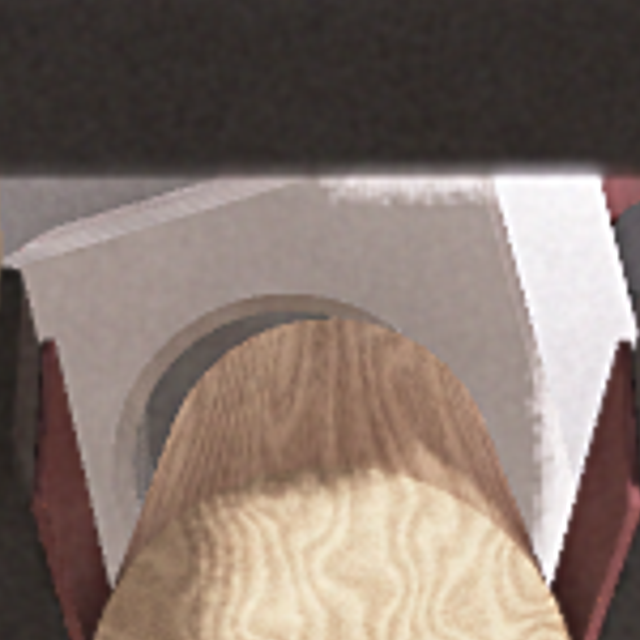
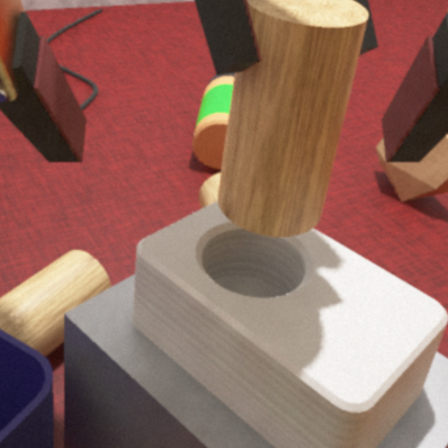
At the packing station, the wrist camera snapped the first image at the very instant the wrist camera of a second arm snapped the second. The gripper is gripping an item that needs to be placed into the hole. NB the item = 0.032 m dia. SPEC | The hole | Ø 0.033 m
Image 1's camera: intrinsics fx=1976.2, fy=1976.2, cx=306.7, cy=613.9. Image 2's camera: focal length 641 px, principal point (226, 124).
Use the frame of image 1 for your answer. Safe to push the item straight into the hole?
Not yet. Move the item 4 mm left and 2 mm down in the image. Then push it straight in.
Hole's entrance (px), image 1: (288, 471)
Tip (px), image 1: (329, 485)
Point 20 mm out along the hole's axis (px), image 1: (286, 512)
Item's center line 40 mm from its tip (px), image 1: (330, 604)
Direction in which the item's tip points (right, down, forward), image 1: [0.01, -0.29, 0.96]
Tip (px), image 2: (269, 203)
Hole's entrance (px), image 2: (254, 256)
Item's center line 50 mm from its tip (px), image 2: (297, 52)
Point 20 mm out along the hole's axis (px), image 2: (263, 203)
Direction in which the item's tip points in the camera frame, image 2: [-0.12, 0.87, 0.48]
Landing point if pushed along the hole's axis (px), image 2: (261, 249)
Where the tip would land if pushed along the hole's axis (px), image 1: (327, 451)
